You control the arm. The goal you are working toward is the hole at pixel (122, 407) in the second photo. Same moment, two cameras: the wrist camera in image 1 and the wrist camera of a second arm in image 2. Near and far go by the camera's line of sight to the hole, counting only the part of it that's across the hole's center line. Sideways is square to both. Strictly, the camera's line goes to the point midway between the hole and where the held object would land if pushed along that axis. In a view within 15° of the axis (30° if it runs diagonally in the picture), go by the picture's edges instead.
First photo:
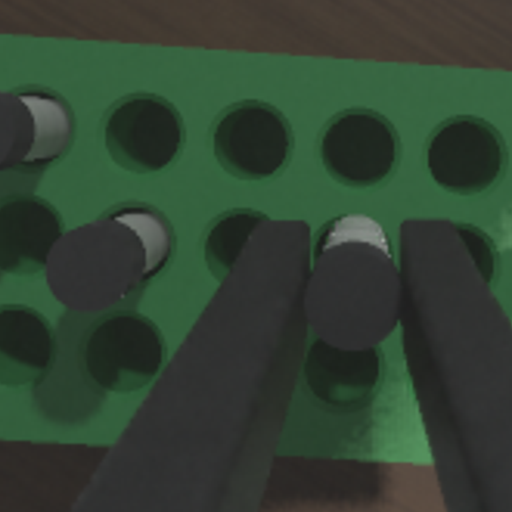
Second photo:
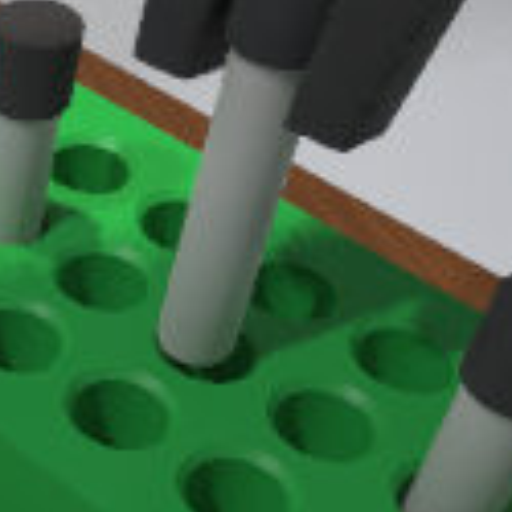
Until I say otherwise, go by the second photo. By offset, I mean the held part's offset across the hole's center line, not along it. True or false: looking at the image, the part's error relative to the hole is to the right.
True
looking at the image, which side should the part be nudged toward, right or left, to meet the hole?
left
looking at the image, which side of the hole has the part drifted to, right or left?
right
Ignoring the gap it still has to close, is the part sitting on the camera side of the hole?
No
